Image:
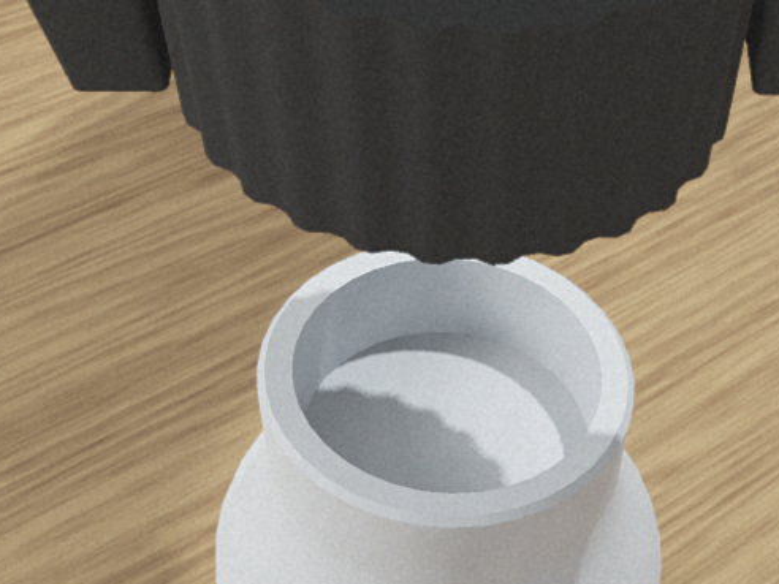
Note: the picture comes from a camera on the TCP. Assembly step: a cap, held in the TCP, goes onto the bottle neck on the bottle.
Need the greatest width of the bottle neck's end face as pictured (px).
363 px

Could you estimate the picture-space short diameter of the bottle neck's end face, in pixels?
273 px

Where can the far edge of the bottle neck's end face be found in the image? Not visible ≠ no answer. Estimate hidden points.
(454, 241)

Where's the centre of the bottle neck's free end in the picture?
(449, 368)

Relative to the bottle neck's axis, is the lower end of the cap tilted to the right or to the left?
right

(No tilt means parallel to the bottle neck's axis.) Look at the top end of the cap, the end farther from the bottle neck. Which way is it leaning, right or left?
Left

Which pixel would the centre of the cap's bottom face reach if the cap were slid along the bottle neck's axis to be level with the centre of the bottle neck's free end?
(449, 376)

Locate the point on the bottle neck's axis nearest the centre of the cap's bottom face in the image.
(460, 57)

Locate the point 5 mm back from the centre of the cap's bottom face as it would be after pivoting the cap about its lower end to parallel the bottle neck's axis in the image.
(461, 17)

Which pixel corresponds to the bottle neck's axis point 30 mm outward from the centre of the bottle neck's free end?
(456, 175)

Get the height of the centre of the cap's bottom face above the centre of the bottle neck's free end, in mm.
44 mm

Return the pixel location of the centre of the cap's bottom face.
(460, 65)

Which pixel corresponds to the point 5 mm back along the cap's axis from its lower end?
(459, 17)

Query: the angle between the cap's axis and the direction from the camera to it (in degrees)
52.7°
